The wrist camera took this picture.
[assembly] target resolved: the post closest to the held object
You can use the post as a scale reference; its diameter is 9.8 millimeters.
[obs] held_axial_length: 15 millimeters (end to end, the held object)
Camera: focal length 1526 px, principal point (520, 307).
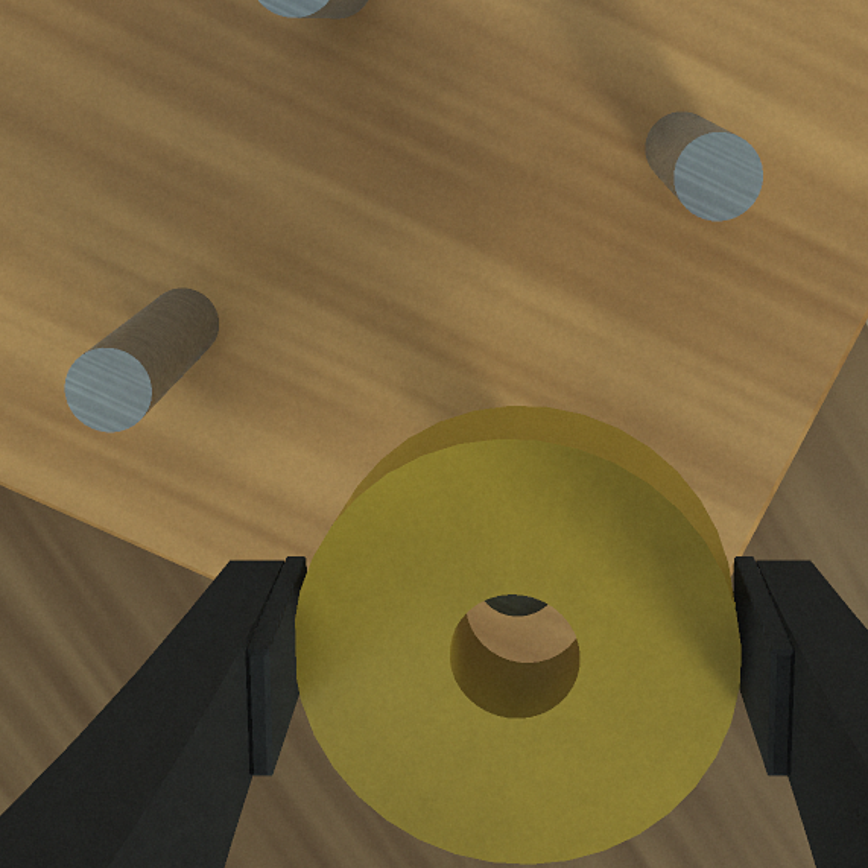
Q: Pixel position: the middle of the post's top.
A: (517, 576)
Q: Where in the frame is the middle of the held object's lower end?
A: (525, 605)
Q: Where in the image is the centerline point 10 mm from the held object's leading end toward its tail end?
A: (518, 639)
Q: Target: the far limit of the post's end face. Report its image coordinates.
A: (517, 616)
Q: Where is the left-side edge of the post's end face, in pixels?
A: (475, 576)
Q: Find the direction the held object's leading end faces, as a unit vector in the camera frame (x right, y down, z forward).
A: [0.08, -0.17, 0.98]
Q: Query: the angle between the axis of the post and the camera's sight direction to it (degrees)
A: 21
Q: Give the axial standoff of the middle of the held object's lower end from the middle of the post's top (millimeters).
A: 2
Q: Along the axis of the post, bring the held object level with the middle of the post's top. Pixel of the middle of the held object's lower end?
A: (525, 599)
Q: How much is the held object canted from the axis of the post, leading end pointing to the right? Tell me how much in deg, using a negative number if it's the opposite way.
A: 5
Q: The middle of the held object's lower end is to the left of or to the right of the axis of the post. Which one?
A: right
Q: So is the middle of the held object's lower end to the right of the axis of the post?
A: yes
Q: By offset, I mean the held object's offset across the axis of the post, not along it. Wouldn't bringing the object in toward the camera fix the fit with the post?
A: Yes
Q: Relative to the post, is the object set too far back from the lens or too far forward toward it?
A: Too far back from the lens, 3 mm.
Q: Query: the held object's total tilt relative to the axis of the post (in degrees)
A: 5
